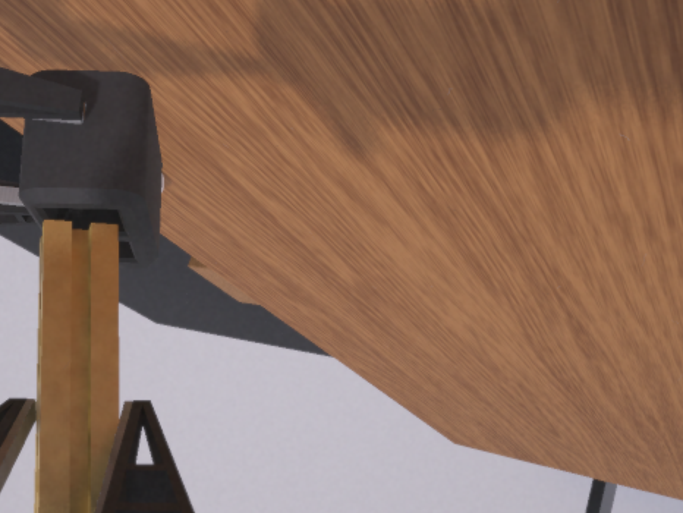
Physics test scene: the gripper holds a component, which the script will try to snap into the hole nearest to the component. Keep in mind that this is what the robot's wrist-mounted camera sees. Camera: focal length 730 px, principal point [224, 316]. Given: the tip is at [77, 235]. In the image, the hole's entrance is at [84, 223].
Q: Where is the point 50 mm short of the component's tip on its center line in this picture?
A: [75, 473]
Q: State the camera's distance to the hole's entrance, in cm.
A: 16.3 cm
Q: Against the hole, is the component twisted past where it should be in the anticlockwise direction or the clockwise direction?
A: clockwise
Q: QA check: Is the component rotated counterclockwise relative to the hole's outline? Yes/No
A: No
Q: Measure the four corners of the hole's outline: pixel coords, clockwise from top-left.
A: [40, 209], [116, 211], [125, 235], [56, 233]
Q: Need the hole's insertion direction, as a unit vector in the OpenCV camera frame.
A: [0.02, -0.98, 0.21]
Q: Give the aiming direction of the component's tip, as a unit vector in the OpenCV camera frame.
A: [-0.04, -0.97, 0.25]
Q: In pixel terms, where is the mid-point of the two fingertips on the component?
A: [80, 409]
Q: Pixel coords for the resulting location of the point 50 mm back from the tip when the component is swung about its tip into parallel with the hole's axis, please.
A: [62, 473]
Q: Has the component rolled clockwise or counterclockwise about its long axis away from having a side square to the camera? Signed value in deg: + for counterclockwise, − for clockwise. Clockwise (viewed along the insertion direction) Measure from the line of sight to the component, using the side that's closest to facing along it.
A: -6
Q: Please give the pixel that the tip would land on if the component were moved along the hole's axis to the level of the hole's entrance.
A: [78, 220]
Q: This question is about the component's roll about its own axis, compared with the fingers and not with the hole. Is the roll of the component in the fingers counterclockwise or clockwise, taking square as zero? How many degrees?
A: clockwise, 16°
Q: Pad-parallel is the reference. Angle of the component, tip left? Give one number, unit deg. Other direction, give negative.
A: +3
